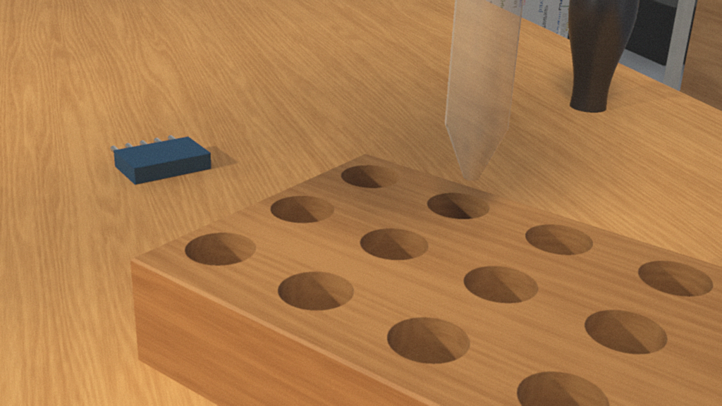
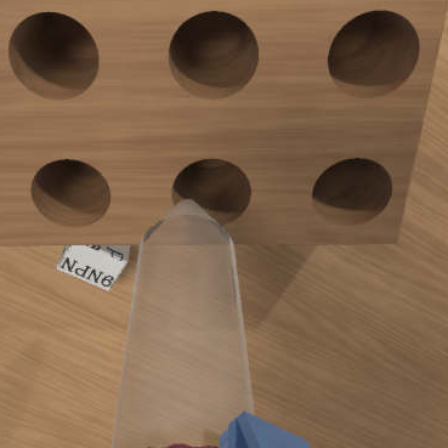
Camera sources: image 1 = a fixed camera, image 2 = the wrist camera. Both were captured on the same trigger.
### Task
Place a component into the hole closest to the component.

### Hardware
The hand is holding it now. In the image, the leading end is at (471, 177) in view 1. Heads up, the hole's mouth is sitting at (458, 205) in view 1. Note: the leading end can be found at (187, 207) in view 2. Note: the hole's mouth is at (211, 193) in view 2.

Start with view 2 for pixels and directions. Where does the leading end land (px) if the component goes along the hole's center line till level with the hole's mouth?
(187, 180)
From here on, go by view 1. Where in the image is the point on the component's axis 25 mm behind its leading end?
(477, 111)
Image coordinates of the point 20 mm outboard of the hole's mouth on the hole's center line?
(462, 155)
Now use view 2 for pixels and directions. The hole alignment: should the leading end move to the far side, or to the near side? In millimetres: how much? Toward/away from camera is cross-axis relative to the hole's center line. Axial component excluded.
4.9 mm to the far side
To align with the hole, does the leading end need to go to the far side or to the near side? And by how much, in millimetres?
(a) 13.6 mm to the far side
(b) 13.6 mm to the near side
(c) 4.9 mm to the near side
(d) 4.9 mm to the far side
d
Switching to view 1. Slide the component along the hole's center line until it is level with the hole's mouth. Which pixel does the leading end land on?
(467, 215)
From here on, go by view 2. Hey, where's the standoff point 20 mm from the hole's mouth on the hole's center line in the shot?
(214, 233)
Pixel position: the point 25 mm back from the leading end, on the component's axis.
(186, 268)
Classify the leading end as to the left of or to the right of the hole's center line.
left
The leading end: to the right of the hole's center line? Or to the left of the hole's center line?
left
